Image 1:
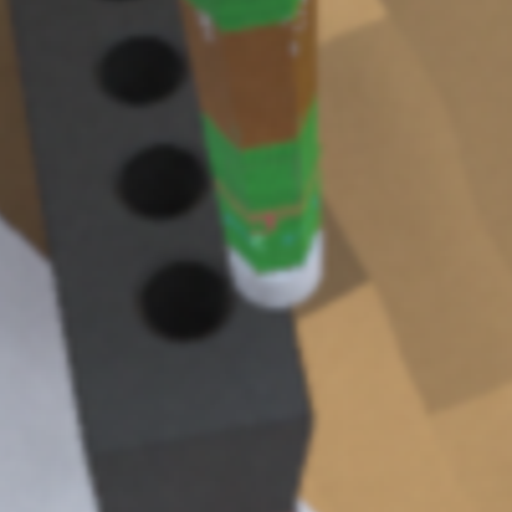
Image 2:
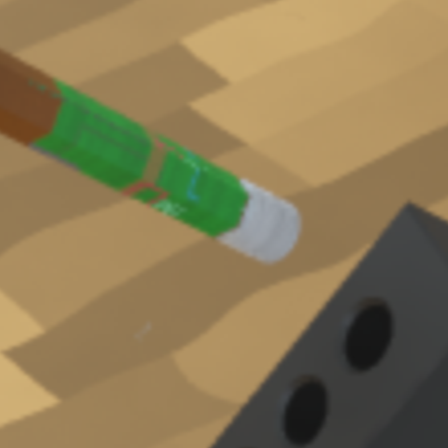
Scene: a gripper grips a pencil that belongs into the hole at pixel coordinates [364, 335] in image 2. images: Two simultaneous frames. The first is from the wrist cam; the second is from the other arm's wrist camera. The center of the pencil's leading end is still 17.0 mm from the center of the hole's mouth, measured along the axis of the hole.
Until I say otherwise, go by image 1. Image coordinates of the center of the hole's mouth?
(185, 296)
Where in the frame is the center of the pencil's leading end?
(277, 269)
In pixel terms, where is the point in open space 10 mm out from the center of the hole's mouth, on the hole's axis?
(184, 262)
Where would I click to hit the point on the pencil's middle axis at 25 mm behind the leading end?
(268, 188)
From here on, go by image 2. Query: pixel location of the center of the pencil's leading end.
(279, 235)
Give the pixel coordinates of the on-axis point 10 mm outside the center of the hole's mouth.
(315, 315)
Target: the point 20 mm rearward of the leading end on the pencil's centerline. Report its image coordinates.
(182, 185)
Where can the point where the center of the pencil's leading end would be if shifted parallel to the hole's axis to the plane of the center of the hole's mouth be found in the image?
(363, 272)
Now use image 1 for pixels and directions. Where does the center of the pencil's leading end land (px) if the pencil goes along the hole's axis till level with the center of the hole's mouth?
(270, 325)
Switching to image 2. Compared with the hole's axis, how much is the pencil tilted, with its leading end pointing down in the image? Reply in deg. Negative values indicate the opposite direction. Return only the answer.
2.2
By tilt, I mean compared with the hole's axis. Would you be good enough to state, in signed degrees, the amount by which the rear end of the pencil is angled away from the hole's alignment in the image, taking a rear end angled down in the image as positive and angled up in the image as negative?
-2.2°
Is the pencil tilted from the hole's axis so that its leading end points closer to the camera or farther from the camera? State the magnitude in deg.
6.7° farther
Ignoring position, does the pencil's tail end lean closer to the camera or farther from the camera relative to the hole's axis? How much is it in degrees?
6.7° closer
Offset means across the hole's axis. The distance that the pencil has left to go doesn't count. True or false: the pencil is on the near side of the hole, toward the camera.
False
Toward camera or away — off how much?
5.9 mm away from the camera.
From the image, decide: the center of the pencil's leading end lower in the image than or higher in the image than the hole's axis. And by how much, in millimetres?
8.6 mm higher
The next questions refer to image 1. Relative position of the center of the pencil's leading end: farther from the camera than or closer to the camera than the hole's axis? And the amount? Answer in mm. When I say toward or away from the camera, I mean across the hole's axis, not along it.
3.4 mm closer
